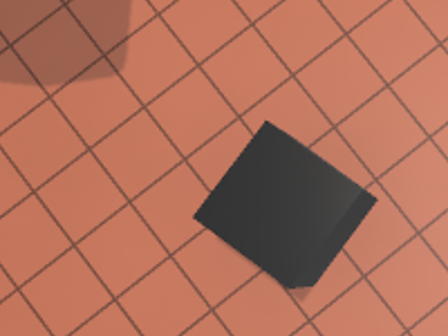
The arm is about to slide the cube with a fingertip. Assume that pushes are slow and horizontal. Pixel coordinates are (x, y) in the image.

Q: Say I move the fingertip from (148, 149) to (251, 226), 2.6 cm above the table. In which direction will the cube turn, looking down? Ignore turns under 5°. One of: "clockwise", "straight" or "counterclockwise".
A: counterclockwise

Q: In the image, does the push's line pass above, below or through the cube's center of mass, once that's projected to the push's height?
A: Below it

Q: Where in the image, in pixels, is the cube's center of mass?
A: (291, 207)

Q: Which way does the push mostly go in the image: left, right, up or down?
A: right
